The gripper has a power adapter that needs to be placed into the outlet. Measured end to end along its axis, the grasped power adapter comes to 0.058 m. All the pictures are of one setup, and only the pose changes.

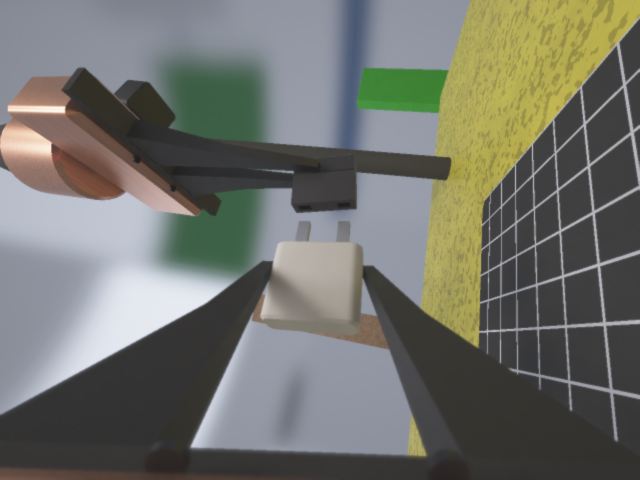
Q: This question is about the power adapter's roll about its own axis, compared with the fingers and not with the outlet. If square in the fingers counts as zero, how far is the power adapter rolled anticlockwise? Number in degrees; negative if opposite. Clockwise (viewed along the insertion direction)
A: 10.6

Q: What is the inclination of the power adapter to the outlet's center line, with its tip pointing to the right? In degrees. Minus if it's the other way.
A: 4.8

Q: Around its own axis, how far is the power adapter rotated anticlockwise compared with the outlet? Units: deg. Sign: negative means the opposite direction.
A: -2.5

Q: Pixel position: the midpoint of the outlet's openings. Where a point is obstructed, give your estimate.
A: x=324, y=206

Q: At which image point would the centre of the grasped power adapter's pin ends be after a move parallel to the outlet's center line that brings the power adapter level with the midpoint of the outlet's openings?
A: x=325, y=209

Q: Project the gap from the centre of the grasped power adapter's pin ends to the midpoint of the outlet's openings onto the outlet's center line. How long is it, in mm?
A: 8.0 mm

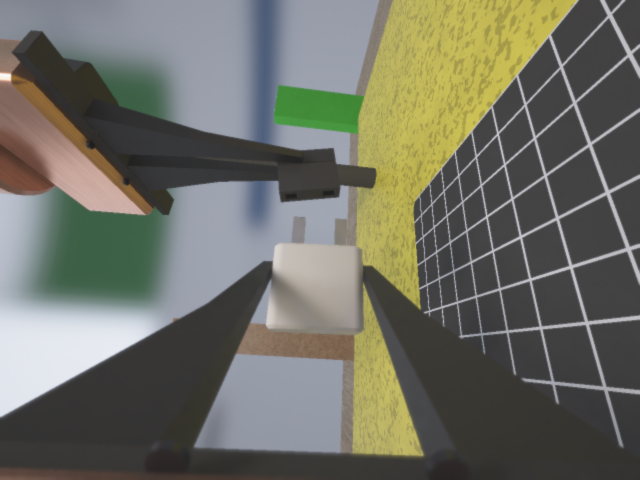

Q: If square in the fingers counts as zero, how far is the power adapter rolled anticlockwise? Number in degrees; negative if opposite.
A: 0.0

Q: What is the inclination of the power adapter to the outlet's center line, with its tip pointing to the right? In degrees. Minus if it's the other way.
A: 9.1

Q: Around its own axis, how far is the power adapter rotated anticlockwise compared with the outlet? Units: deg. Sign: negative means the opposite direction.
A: 0.0

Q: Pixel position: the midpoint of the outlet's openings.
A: x=310, y=194

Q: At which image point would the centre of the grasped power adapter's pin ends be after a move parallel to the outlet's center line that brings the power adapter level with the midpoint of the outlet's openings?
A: x=316, y=188

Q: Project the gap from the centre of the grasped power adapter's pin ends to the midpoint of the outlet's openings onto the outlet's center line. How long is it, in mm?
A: 19.9 mm

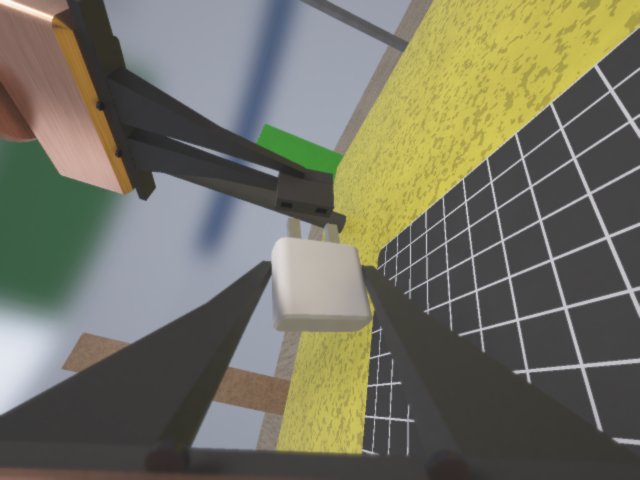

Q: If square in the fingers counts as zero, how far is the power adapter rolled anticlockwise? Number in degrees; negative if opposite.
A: -19.1

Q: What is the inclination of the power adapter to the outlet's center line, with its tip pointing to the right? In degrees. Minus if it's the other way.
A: -5.9

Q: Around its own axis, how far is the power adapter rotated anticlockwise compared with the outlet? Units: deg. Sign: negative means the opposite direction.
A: -5.9

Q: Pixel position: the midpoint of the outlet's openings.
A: x=304, y=208

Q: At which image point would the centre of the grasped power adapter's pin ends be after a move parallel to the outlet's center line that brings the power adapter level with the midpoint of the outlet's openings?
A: x=312, y=198

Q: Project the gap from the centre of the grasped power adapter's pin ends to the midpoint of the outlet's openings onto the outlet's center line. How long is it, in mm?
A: 18.1 mm

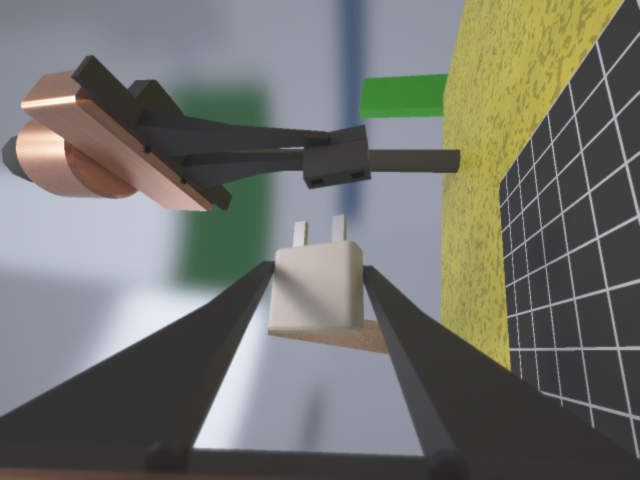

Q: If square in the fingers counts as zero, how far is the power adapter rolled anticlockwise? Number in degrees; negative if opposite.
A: 24.5

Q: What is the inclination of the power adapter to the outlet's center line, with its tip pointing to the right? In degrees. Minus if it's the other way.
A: 2.5

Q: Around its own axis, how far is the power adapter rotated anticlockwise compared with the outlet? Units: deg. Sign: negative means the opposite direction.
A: 7.6

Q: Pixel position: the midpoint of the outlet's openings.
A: x=337, y=178

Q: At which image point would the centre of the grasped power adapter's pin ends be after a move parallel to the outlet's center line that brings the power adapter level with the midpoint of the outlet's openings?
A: x=320, y=189

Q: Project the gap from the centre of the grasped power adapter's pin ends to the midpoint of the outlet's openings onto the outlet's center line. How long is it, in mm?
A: 18.8 mm

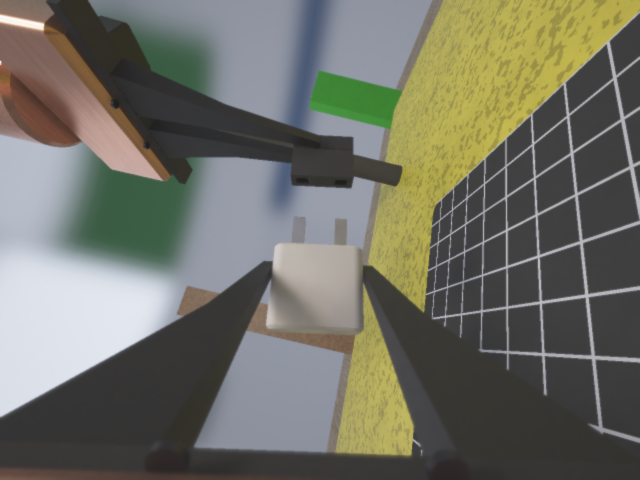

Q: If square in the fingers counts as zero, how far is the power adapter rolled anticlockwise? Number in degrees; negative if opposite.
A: 0.0

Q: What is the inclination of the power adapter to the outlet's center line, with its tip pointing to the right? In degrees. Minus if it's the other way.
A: 0.0

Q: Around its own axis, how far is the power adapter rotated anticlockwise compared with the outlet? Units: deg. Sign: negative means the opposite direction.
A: 0.0

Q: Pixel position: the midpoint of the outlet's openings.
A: x=321, y=181

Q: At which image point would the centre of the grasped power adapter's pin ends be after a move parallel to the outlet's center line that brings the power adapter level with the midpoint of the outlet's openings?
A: x=321, y=181

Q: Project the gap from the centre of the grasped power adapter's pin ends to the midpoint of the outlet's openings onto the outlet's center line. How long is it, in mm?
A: 23.9 mm

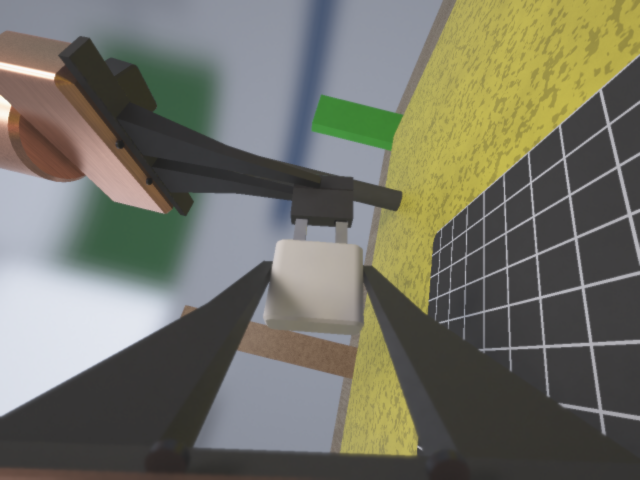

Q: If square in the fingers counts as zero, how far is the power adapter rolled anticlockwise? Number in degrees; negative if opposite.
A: -0.2

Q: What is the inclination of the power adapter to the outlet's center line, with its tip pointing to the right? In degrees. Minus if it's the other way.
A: 1.2

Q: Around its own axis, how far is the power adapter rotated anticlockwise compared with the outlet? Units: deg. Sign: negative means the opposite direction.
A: 0.0

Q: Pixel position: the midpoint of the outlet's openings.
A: x=321, y=221

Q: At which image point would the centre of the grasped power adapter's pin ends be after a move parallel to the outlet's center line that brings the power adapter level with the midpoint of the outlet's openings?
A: x=322, y=216

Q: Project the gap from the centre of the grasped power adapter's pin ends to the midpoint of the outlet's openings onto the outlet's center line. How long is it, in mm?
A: 3.4 mm

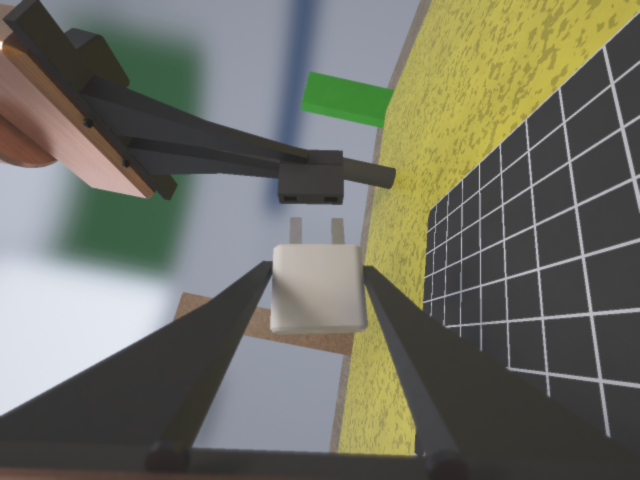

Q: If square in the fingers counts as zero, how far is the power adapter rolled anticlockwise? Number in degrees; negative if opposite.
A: -2.7

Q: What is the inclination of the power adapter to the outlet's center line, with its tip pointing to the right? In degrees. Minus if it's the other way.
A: -2.1

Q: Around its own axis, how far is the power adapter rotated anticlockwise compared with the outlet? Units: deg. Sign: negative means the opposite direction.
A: -2.7

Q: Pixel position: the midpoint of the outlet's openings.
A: x=310, y=199

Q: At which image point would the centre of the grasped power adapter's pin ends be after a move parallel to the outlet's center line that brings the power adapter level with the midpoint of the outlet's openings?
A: x=316, y=202

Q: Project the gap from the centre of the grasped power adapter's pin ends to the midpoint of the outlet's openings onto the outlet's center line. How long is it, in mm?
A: 10.5 mm

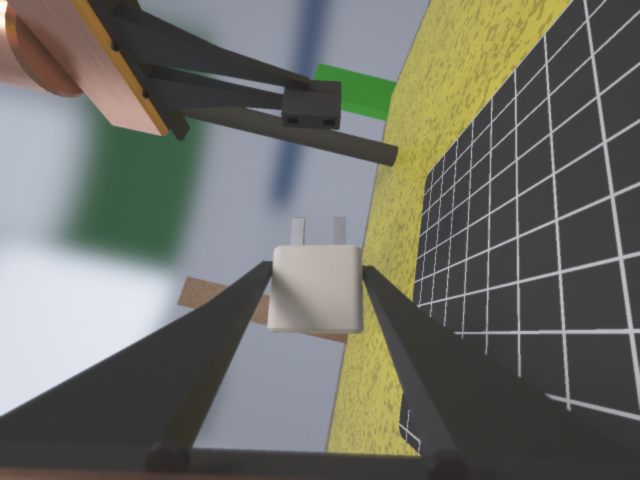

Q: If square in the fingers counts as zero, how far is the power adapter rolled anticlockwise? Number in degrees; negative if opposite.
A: 7.2

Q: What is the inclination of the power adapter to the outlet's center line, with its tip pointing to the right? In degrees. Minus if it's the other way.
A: -1.0

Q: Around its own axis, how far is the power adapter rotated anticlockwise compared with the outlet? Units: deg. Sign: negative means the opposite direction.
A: 7.2

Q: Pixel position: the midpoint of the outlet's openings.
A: x=311, y=122

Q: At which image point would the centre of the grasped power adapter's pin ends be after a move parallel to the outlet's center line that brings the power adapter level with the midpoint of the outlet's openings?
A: x=323, y=127

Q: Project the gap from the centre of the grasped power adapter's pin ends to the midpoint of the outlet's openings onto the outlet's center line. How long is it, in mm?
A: 62.5 mm
